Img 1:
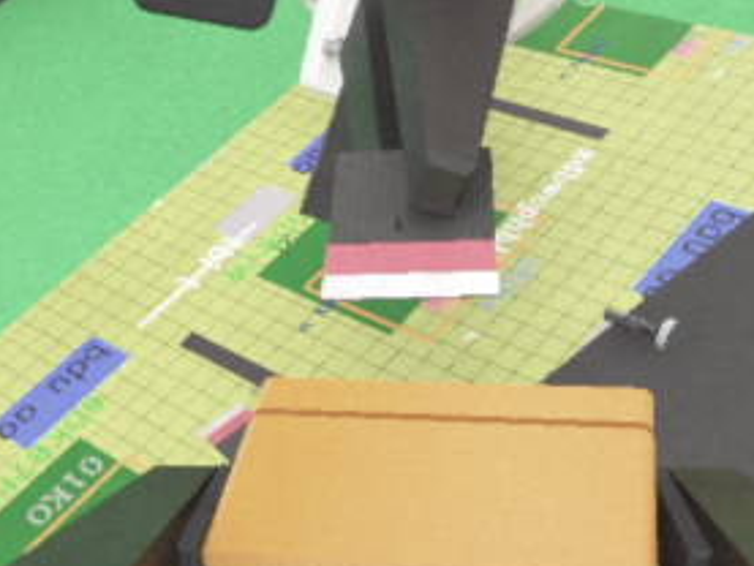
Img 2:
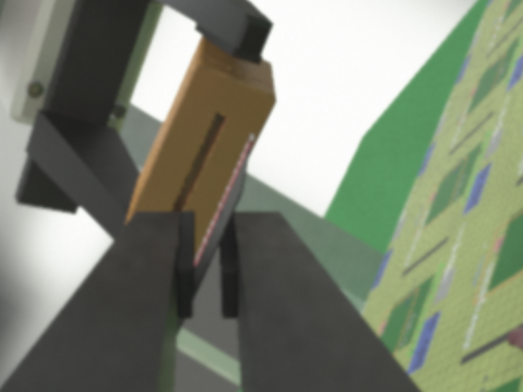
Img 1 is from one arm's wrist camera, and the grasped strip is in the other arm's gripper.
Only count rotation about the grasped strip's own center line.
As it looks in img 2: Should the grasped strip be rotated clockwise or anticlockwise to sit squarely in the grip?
anticlockwise
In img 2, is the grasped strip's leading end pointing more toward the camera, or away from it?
away
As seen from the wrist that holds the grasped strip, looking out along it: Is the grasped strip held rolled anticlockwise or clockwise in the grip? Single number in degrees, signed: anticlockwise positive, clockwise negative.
-22.9
